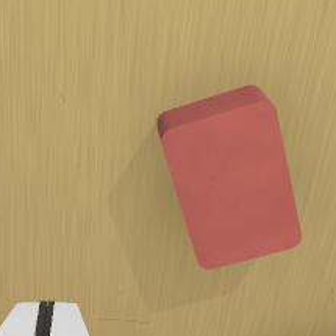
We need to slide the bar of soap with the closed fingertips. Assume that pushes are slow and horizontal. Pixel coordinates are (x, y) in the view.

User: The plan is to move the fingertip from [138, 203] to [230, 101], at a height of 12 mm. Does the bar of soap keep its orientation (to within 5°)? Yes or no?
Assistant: No
